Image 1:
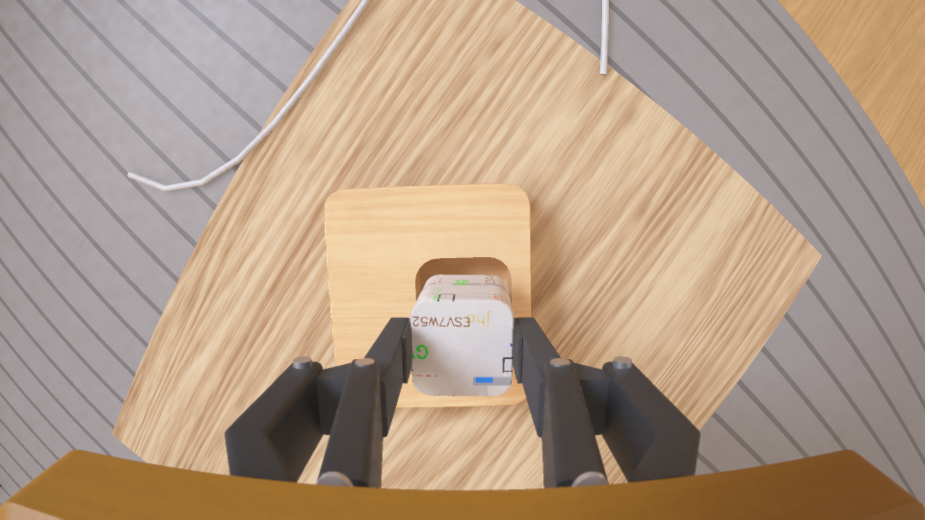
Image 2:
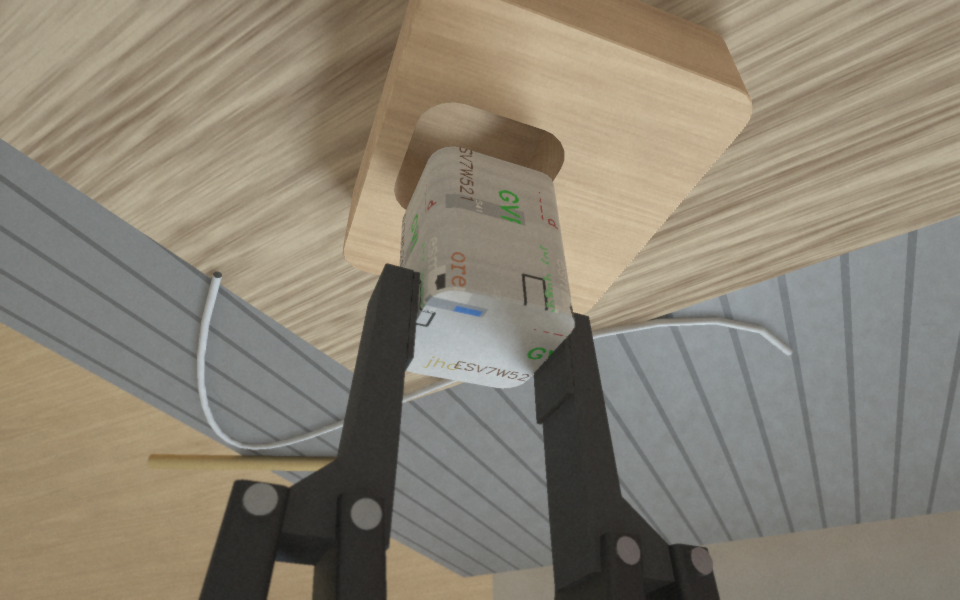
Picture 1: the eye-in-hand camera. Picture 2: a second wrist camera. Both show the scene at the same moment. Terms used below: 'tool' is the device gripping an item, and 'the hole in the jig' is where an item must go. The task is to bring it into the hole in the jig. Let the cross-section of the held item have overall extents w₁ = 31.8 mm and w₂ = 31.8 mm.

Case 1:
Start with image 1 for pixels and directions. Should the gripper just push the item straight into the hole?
Yes. It's lined up and straight, so slide it straight in.
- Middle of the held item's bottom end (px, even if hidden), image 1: (465, 315)
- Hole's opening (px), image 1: (464, 304)
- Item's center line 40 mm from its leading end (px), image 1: (462, 348)
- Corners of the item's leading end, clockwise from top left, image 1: (425, 275), (506, 276), (504, 353), (426, 352)
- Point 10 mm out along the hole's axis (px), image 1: (464, 311)
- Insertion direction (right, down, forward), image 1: [0.00, -0.16, 0.99]
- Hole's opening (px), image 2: (477, 176)
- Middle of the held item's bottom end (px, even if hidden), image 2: (476, 205)
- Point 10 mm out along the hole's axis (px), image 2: (476, 202)
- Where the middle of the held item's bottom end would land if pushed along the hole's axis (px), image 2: (476, 172)
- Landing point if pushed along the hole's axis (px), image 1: (465, 307)

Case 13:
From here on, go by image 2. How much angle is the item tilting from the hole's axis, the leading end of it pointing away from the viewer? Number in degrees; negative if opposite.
-1

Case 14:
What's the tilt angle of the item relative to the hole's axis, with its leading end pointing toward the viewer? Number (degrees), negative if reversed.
1
